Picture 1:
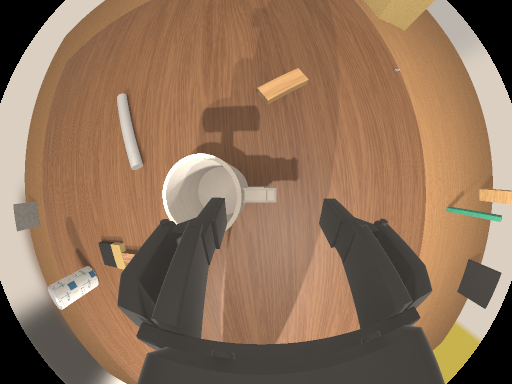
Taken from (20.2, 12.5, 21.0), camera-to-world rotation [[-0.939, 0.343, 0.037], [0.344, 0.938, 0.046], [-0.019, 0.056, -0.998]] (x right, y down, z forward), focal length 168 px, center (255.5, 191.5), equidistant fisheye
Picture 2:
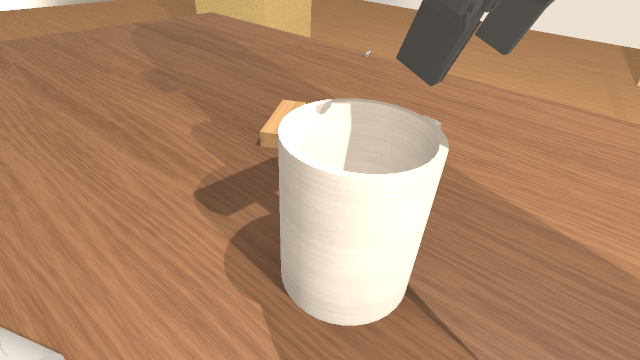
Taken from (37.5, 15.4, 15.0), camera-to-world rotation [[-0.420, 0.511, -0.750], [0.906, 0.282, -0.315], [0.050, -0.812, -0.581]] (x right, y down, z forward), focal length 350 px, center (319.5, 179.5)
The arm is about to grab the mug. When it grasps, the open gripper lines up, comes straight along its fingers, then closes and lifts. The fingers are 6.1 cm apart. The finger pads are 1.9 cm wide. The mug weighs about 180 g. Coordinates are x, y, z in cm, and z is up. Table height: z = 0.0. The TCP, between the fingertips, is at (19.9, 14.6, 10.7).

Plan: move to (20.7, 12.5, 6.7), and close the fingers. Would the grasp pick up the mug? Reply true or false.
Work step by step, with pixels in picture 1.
Open fingertips: (219, 184) and (290, 184)
Their height above the table: 6.7 cm
Way in: clear.
The fingers overlap it by 2.1 cm from their tips.
Width at the pads: 3.6 cm
Once gripped, the pads press on it about 10° from head-on.
Weight: about 180 g
Center of mass: (220, 193)
The pads can hold that.
Answer: true

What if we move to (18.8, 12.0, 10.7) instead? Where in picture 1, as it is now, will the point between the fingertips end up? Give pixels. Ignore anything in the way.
(278, 166)

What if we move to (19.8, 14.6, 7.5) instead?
(273, 204)

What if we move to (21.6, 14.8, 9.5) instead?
(251, 220)

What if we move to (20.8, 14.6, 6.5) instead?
(260, 206)
